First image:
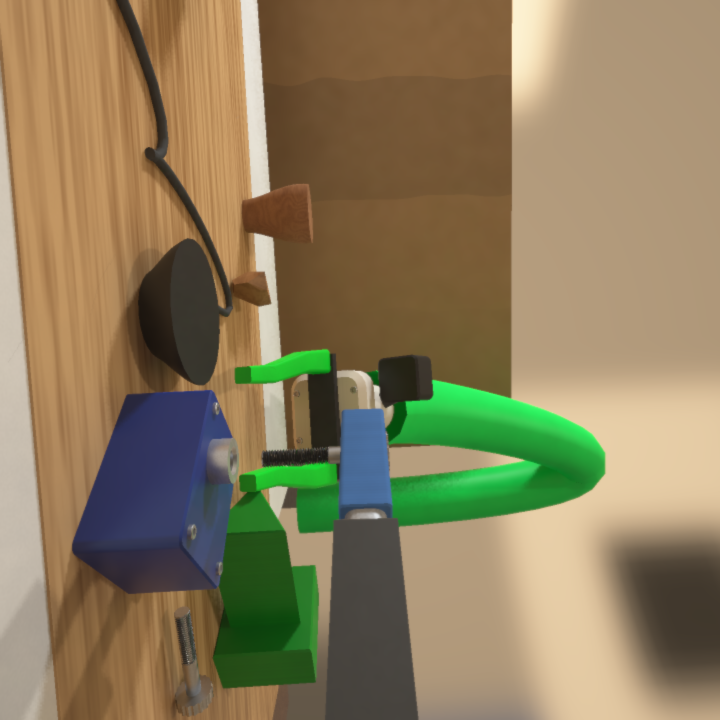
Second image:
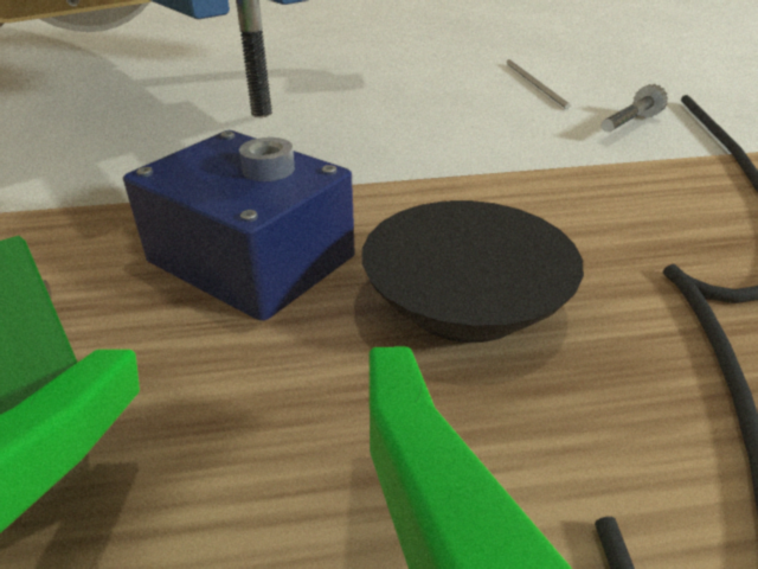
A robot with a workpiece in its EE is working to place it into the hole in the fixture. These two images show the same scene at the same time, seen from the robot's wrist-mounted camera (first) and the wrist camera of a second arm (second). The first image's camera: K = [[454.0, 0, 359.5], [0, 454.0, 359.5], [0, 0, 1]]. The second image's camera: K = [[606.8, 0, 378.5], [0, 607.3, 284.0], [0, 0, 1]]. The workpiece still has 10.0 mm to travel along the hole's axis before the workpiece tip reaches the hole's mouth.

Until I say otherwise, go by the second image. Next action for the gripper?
It's lined up and straight, so push it straight in.
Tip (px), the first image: [262, 459]
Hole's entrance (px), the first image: [233, 460]
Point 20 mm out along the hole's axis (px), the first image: [292, 457]
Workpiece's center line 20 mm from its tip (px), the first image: [321, 455]
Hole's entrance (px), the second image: [266, 147]
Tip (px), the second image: [261, 114]
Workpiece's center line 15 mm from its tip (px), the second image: [254, 58]
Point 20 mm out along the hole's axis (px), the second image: [257, 77]
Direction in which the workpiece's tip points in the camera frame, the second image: [0.01, 0.80, 0.60]
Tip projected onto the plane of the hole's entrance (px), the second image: [266, 147]
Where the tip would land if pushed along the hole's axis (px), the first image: [233, 460]
